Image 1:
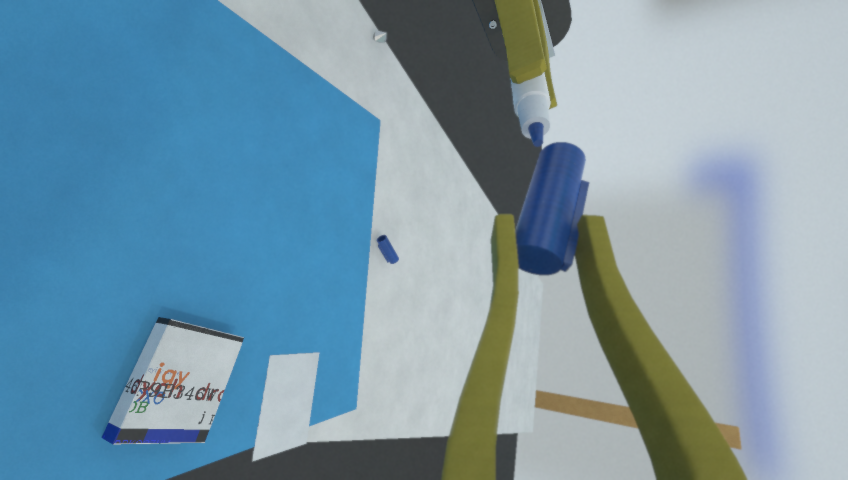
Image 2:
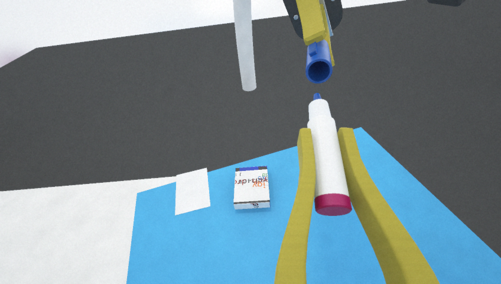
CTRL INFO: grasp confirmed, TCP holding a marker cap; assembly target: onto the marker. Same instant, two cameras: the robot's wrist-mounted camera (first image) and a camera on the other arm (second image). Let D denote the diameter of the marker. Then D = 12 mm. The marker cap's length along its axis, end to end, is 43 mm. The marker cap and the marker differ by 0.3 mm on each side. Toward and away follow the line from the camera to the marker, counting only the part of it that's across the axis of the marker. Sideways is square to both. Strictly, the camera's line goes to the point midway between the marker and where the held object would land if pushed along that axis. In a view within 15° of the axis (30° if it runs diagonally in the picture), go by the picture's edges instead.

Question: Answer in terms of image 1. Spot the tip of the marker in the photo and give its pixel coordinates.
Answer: [538, 143]

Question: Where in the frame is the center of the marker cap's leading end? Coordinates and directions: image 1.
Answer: [561, 158]

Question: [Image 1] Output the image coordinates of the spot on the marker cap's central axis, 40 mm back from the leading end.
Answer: [536, 251]

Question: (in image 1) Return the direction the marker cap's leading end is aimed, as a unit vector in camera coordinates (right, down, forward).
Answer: [0.37, -0.79, 0.49]

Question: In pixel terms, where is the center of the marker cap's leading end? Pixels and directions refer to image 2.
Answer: [318, 71]

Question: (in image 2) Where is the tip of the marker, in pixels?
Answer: [316, 95]

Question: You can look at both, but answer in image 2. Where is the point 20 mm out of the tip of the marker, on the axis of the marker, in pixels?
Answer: [313, 73]

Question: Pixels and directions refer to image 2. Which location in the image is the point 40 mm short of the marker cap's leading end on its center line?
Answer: [317, 50]

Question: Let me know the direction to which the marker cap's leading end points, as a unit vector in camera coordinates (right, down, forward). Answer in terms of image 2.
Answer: [-0.22, 0.63, -0.75]

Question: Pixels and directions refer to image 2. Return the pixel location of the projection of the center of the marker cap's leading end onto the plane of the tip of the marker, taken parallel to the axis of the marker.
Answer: [321, 86]

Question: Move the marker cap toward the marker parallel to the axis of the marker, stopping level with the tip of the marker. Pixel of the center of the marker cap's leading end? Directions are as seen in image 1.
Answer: [556, 134]

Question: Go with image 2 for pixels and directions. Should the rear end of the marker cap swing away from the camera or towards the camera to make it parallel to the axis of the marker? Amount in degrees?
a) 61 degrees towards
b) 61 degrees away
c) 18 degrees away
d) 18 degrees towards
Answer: d

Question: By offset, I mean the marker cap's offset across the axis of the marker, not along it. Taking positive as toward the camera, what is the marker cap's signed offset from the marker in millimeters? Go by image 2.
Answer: +6.4 mm

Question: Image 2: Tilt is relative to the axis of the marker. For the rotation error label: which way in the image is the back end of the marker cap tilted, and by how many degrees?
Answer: Right, 3°

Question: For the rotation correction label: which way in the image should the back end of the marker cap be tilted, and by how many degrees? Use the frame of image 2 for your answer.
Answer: Left, 3°

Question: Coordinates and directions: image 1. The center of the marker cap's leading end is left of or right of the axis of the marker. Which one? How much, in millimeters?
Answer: right, 6.9 mm

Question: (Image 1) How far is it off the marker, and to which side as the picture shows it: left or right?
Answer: 6.9 mm to the right

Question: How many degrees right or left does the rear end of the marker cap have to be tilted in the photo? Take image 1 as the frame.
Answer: 17° right.

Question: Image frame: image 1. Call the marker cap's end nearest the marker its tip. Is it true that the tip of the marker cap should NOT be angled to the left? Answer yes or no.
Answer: no
